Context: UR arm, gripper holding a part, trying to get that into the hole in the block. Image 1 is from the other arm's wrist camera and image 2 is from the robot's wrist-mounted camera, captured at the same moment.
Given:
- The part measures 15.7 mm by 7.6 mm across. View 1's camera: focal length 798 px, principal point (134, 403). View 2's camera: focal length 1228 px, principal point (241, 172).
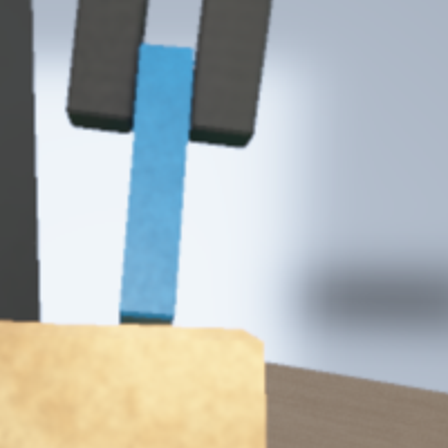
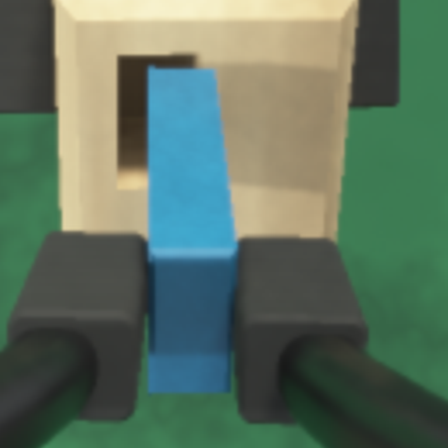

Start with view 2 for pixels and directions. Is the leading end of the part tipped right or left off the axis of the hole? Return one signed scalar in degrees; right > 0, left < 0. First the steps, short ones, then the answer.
Leading end at (180, 128)
30 mm back along its center line: (188, 265)
If it were straight, that would be at (205, 269)
The difference has a component of 16.4 px left
At about 10.41 px/mm, that's 16.4 / 10.41 = 1.6 mm
Its back end leans asin(1.6 / 30) = 3° that way, so its leading end points right
Answer: 3
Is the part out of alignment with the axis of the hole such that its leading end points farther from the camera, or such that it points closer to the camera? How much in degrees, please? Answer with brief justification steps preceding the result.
If it were straight, the part would be seen about 27° from end-on
It's seen about 26° from end-on
Its back end leans 27 - 26 = 1° closer to the camera, so its leading end points farther from the camera
Answer: 1 degree farther
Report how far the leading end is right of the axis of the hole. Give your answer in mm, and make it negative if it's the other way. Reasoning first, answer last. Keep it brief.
Leading end at (180, 128), hole at (158, 123)
Gap along the axis ≈ 2.8 mm
Pushed straight in, it lands at (178, 117)
Its miss has a component of 20.5 px right
Scale that way ≈ 8.38 px/mm
Offset = 20.5 / 8.38 = 2.4 mm
Answer: 2.4
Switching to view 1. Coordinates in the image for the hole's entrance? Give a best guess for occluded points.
(160, 352)
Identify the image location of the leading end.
(144, 331)
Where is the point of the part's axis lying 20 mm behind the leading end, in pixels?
(154, 200)
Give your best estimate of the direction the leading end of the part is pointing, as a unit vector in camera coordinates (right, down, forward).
[-0.08, 0.98, -0.18]
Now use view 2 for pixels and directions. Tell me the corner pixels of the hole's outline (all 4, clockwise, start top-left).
(116, 54), (201, 53), (197, 187), (117, 189)
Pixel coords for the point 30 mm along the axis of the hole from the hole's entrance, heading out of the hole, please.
(178, 260)
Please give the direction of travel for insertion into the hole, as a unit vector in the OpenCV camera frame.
[-0.12, -0.49, 0.87]
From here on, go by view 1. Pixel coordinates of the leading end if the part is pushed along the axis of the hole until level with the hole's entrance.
(144, 351)
